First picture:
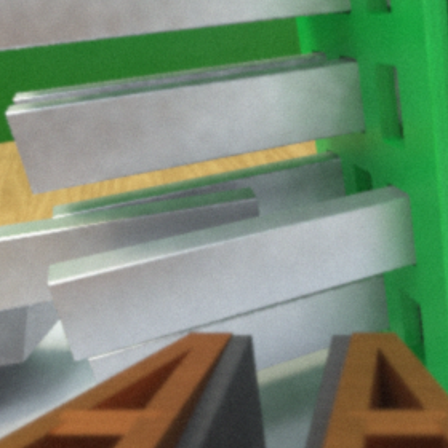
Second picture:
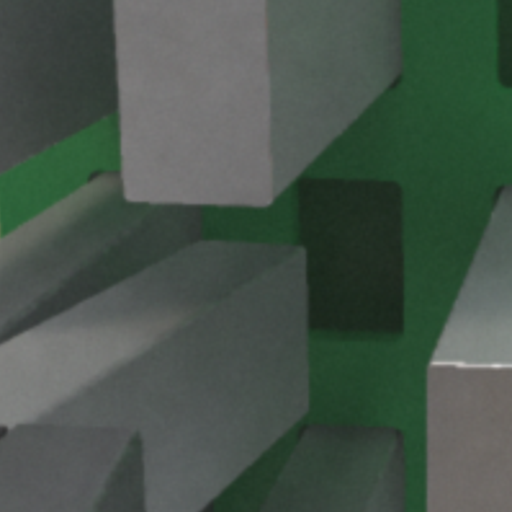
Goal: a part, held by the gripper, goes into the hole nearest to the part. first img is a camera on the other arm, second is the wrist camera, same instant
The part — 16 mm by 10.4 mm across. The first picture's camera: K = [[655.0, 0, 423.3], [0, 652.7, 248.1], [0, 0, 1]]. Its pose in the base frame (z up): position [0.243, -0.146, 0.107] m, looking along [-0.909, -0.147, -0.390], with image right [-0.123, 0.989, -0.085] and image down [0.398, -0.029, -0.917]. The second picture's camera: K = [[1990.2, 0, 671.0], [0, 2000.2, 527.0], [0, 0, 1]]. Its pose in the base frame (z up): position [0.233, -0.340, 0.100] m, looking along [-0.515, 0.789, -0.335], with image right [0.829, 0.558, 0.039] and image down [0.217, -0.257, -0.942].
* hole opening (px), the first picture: (365, 201)
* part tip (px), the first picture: (258, 223)
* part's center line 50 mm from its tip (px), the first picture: (29, 263)
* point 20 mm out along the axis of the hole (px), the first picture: (289, 219)
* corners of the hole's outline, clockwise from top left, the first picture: (353, 163), (370, 173), (379, 239), (361, 226)
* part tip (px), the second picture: (253, 327)
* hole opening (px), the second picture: (348, 261)
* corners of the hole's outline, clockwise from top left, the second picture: (290, 177), (402, 181), (403, 343), (294, 339)
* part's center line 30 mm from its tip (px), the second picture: (142, 406)
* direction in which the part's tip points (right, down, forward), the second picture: [0.10, -0.30, 0.95]
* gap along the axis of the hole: 26 mm
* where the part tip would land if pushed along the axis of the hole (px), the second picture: (301, 267)
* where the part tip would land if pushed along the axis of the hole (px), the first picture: (359, 199)

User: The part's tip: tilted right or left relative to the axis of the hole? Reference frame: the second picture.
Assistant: right

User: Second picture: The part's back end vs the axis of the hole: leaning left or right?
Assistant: left

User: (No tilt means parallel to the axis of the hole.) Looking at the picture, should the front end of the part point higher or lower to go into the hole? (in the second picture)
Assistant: higher

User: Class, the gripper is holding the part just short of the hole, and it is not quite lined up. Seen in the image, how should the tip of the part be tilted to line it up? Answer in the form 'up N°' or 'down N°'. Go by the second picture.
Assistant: up 2°

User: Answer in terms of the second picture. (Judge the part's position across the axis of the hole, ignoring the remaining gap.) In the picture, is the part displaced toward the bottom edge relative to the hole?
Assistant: Yes

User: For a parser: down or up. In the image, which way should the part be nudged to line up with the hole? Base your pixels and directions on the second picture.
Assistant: up
